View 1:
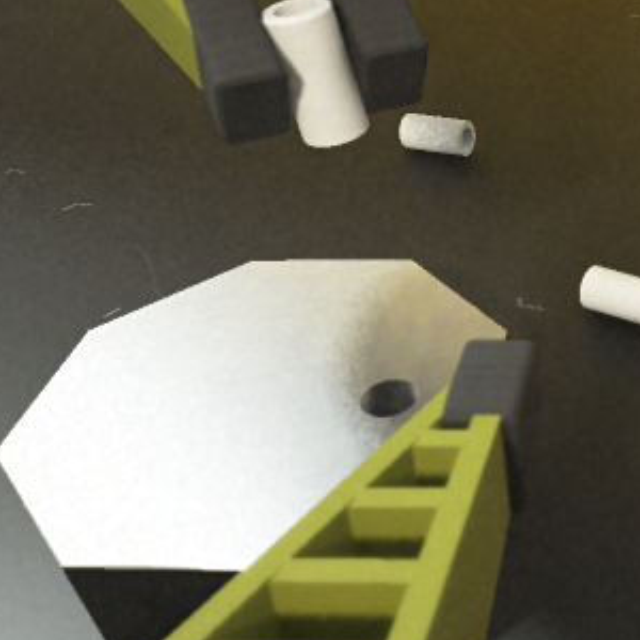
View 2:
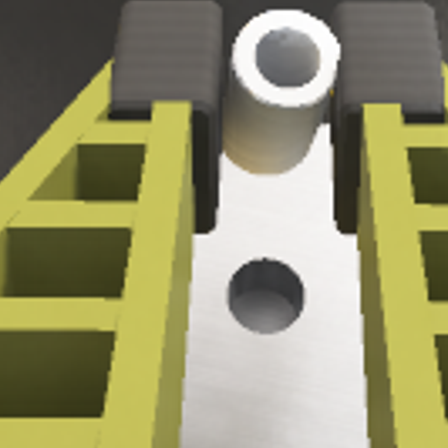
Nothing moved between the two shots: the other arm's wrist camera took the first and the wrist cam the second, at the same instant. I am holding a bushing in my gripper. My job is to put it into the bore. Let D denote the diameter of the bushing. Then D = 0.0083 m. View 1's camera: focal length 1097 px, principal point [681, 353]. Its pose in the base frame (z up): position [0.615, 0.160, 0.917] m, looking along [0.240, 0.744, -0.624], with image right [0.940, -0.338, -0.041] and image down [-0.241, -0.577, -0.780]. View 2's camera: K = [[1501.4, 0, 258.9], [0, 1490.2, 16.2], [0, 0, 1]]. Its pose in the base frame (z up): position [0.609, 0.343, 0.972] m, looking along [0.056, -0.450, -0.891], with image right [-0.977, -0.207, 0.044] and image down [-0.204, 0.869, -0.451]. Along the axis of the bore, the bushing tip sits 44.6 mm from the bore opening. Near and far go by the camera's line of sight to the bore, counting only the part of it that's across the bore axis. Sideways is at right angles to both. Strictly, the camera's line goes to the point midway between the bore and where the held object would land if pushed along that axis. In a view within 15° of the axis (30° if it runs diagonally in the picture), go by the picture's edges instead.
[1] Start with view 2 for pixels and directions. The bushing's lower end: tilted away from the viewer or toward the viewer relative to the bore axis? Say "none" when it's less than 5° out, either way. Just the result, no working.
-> none
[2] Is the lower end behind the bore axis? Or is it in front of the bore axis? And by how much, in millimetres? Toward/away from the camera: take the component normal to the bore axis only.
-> 1.2 mm behind
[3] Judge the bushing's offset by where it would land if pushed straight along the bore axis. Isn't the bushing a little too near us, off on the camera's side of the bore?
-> No
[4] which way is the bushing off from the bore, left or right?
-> left
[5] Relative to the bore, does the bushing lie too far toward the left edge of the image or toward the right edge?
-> It lies too far toward the left edge.
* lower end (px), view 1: [336, 130]
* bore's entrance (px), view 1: [389, 397]
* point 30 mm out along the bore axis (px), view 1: [342, 229]
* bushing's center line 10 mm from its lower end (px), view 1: [310, 55]
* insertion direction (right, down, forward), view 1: [0.04, 0.78, 0.62]
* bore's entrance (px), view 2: [265, 295]
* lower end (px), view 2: [265, 130]
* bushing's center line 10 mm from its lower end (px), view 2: [278, 86]
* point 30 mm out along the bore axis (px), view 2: [281, 205]
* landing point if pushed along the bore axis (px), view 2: [246, 282]
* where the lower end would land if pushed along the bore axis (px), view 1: [405, 398]
